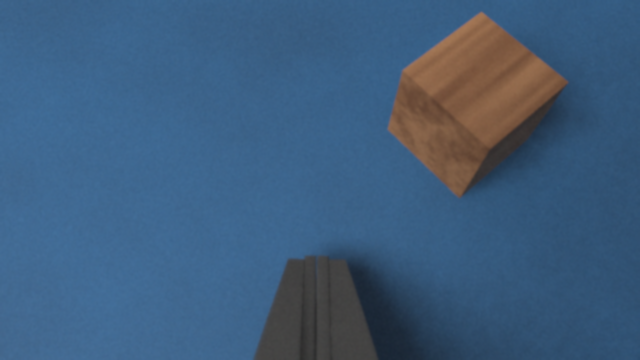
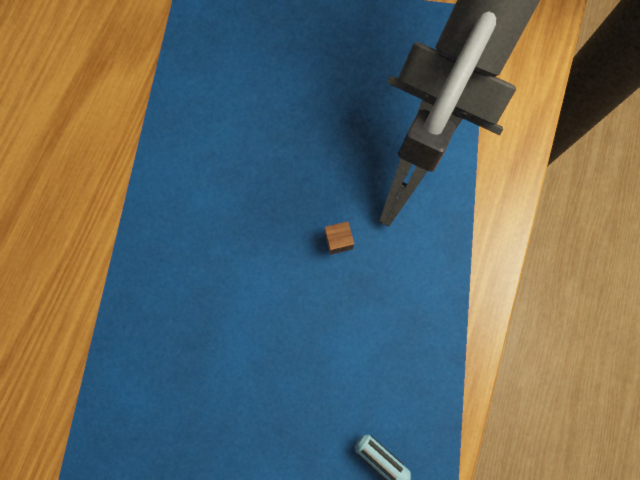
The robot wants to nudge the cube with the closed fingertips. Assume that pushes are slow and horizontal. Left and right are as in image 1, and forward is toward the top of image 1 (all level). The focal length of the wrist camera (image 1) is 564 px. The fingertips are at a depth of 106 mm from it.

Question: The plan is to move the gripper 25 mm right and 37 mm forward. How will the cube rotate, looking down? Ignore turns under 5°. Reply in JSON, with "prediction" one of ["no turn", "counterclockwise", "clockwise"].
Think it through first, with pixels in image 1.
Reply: The push goes from [316, 281] to [432, 113].
In image 1, it goes mostly up.
The center of mass is at [470, 107]. Projected to the push's height, it's at [462, 122].
The push's line passes left of the center of mass.
Pushing up, left of the center of mass, turns it clockwise.
Answer: {"prediction": "clockwise"}
